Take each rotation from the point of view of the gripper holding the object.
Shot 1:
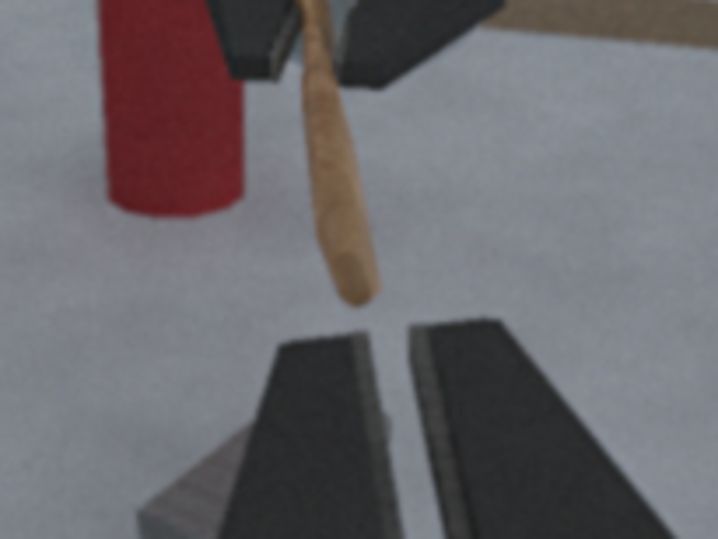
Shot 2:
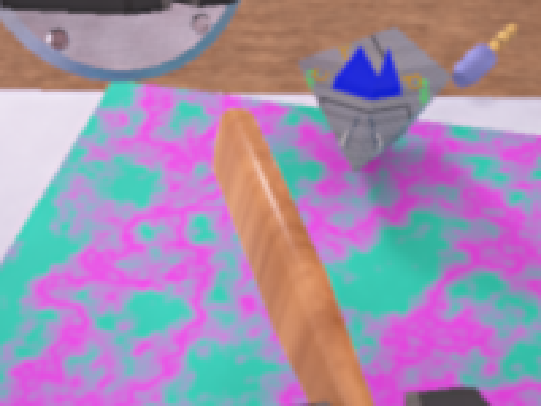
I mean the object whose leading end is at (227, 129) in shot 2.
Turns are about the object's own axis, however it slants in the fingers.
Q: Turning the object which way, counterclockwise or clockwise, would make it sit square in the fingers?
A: Counterclockwise
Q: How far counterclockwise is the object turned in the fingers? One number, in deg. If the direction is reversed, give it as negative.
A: -20
